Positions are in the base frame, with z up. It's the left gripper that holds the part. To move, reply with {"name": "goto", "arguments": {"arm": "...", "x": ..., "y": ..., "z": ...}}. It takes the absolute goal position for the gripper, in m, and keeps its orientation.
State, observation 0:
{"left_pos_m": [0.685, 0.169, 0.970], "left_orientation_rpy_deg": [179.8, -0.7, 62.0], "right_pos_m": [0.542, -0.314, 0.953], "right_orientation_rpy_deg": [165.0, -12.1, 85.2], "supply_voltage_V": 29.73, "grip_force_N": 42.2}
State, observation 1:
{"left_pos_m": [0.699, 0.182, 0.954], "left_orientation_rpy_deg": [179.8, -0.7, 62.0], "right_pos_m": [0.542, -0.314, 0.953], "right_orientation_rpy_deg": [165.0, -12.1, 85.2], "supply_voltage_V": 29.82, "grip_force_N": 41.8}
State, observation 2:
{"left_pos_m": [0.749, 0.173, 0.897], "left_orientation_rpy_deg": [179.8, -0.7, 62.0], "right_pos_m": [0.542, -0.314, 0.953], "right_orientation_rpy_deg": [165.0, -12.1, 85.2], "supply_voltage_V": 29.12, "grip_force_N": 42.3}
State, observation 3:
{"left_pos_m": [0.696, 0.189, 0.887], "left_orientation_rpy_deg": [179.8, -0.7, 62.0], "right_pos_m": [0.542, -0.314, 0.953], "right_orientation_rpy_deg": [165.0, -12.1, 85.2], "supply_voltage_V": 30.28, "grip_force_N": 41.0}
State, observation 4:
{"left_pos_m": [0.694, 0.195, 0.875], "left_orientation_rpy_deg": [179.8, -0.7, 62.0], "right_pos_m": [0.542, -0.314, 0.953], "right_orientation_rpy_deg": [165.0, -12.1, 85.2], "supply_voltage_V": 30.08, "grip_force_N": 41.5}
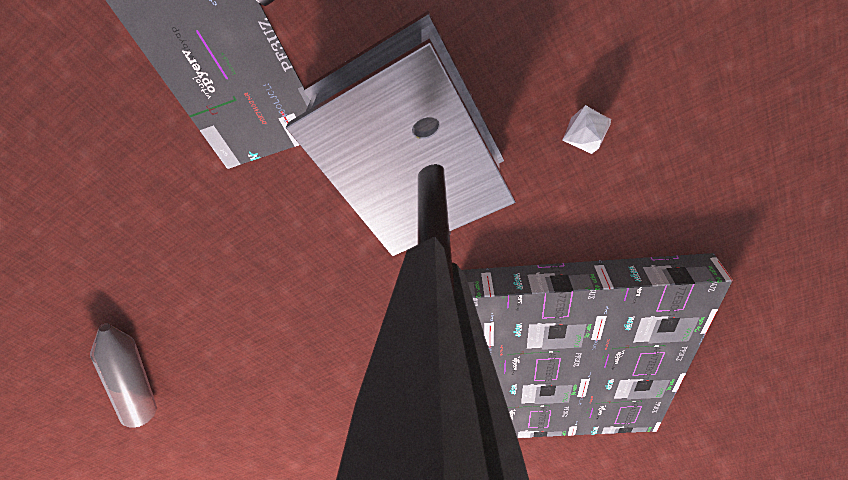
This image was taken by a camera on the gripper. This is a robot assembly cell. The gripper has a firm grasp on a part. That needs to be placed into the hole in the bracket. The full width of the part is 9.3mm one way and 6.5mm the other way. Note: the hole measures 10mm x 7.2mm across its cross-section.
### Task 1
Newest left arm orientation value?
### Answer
[179.8, -0.7, 62.0]
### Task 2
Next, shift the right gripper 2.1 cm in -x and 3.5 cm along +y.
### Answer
{"name": "goto", "arguments": {"arm": "right", "x": 0.521, "y": -0.279, "z": 0.953}}
